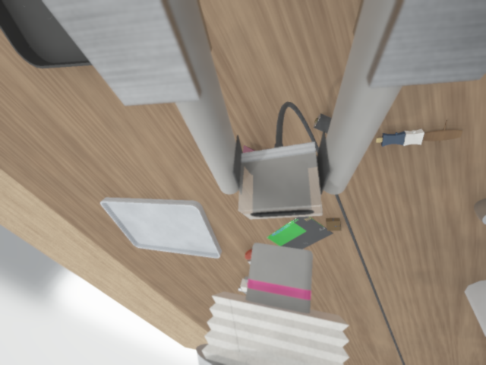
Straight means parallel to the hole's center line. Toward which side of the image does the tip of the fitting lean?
Right
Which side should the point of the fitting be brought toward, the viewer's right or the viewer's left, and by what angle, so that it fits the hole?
The viewer's left, 7°
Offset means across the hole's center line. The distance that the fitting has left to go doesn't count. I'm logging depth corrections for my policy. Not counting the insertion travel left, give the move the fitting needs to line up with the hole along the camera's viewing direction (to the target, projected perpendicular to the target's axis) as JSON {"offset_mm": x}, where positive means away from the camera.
{"offset_mm": -4.9}
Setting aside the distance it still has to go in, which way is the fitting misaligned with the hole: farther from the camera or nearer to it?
Farther
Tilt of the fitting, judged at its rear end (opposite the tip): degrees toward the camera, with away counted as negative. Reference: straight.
-2°
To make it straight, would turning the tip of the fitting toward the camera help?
No
